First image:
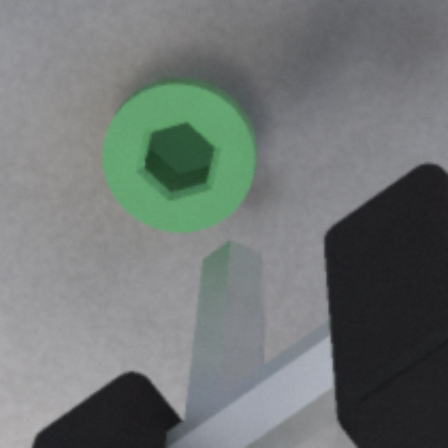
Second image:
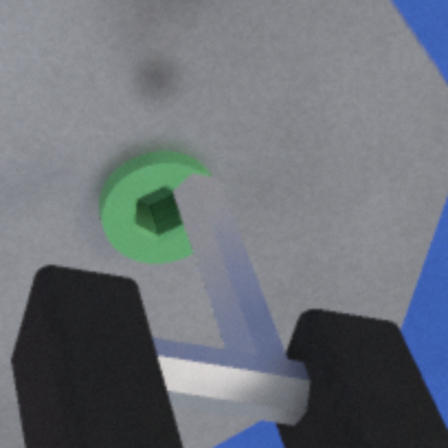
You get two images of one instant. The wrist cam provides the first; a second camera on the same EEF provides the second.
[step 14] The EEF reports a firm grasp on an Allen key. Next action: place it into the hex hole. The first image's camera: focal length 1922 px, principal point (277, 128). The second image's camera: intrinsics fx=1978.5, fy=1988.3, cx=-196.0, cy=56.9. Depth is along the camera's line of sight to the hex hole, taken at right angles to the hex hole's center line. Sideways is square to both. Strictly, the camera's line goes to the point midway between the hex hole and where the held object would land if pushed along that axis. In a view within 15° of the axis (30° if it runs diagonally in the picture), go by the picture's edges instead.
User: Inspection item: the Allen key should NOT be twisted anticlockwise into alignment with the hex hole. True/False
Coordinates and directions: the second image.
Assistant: True

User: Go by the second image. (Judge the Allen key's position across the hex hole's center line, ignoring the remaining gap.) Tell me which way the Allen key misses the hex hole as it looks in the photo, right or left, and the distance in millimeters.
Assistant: Right, 4.5 millimeters

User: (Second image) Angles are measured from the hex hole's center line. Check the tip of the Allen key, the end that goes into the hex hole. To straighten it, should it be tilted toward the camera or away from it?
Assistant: Toward the camera

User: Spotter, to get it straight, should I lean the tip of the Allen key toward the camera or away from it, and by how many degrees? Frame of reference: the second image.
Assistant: Toward the camera, 3°

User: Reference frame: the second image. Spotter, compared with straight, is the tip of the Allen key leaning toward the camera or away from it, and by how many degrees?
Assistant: Away from the camera, 3°

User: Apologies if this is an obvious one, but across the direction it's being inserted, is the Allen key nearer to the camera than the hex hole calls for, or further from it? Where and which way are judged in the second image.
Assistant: nearer
